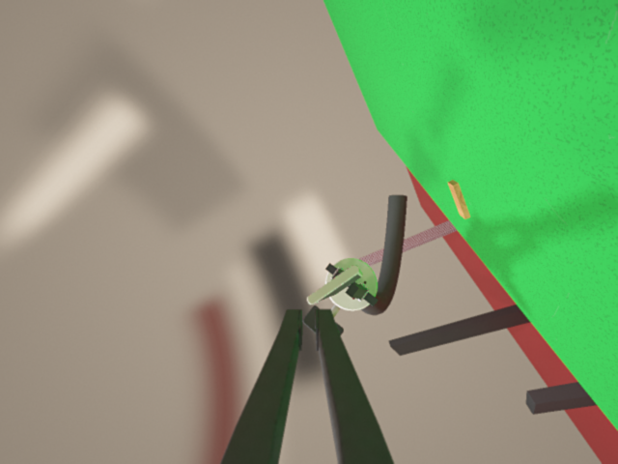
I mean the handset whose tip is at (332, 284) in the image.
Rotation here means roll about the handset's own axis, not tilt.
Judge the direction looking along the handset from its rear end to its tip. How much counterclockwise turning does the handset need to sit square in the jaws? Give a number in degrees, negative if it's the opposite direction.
-18
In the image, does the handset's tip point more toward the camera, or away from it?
toward
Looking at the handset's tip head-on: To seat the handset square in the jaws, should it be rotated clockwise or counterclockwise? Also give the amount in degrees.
counterclockwise, 18 degrees
